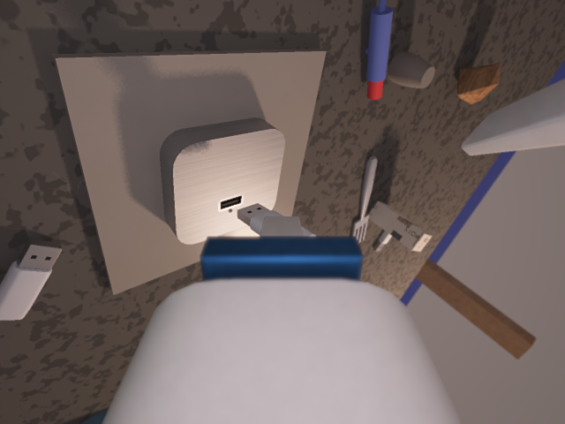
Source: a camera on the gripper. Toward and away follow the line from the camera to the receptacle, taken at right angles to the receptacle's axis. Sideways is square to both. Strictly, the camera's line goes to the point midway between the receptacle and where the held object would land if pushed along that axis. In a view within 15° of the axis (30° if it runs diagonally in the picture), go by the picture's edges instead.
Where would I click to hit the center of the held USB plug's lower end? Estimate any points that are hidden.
(247, 210)

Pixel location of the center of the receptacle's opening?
(231, 202)

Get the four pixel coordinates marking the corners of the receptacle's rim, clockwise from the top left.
(220, 201), (241, 195), (241, 203), (219, 209)

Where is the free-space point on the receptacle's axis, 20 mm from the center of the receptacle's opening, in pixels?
(252, 224)

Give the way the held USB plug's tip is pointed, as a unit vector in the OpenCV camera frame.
[-0.63, -0.35, 0.69]

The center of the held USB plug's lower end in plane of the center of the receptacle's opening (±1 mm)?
no

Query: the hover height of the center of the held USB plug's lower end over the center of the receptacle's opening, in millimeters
17.1 mm

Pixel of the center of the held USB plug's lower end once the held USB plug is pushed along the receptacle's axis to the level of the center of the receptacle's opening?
(228, 191)

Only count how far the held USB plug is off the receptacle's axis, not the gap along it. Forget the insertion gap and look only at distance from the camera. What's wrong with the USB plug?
Too close to the camera.

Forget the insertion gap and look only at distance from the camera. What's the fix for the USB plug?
Move it away from the camera.

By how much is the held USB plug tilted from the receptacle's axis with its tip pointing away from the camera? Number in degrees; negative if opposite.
11

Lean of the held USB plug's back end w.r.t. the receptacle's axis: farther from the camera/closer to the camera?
closer

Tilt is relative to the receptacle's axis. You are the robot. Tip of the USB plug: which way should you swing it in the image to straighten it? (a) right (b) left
a
